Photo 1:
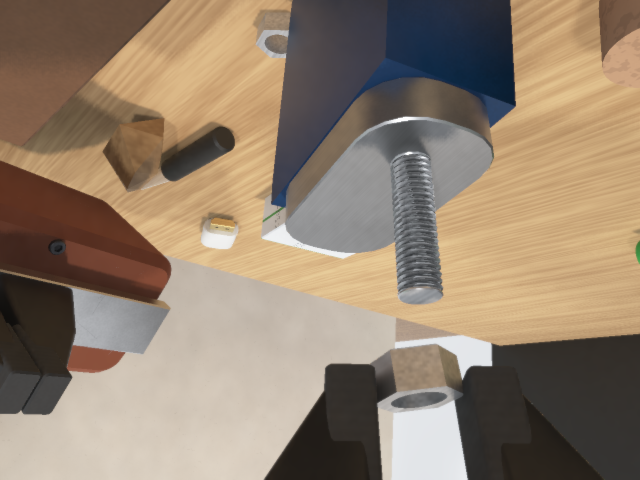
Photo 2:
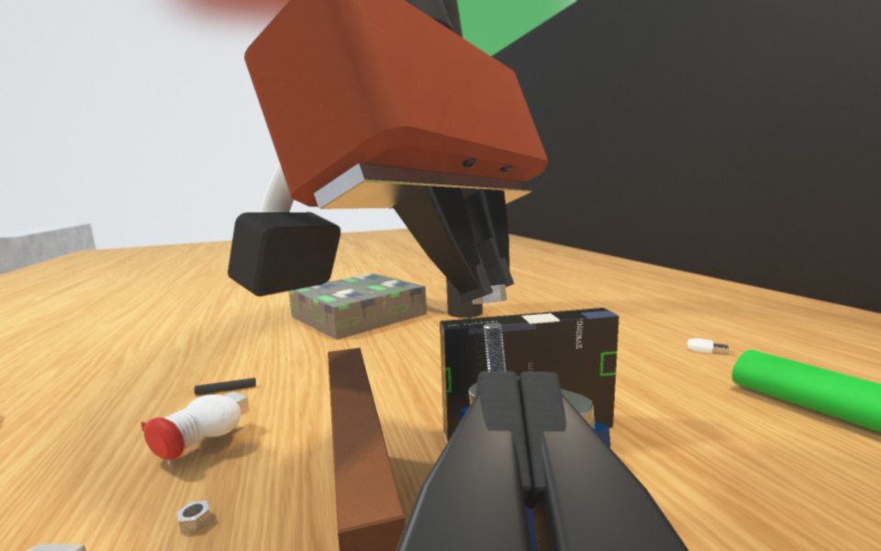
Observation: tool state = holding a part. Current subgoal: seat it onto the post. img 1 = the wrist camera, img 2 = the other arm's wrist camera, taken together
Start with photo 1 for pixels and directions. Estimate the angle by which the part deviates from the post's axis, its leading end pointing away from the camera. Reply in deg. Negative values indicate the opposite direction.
+3

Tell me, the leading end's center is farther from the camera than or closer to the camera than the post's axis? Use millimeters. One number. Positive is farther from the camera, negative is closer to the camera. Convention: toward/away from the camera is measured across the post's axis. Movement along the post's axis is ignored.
+0.6

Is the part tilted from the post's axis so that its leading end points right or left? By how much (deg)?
Left, 7 deg

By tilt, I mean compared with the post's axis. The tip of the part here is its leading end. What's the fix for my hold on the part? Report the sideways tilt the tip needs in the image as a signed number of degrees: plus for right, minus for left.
7°

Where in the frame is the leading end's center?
[411, 359]

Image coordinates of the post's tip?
[420, 297]

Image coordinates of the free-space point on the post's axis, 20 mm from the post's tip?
[429, 418]

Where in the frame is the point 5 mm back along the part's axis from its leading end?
[416, 389]

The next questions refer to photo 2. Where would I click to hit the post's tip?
[492, 325]

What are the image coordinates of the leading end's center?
[489, 302]

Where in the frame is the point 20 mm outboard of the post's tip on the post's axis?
[487, 279]

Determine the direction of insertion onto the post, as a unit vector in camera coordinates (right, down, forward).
[0.11, 0.99, 0.09]

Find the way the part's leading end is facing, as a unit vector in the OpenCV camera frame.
[0.12, 0.99, -0.04]

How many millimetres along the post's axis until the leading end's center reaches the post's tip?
10.4 mm

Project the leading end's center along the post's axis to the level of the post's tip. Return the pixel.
[492, 326]

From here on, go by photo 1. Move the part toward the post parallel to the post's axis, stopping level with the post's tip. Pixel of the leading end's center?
[407, 299]
